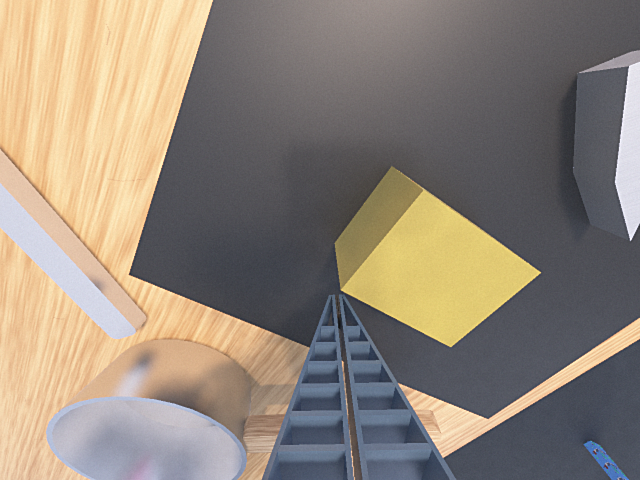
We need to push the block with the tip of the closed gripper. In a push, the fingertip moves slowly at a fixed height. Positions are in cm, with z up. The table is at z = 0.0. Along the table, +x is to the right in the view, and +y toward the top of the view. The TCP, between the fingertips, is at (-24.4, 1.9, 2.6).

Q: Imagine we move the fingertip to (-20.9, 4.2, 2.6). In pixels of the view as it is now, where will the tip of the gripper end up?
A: (402, 269)

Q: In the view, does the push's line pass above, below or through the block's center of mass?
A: Through it

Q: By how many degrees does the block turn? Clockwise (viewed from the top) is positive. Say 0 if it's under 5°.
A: 0

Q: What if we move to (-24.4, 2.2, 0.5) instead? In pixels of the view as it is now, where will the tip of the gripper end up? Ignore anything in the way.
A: (334, 277)

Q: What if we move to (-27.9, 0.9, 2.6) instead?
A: (277, 316)

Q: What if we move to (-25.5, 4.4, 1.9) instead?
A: (316, 259)

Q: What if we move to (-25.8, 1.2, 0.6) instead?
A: (312, 291)

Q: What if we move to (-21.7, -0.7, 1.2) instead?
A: (373, 319)

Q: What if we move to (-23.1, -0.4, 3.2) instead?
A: (357, 339)

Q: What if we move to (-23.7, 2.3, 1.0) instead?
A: (345, 280)
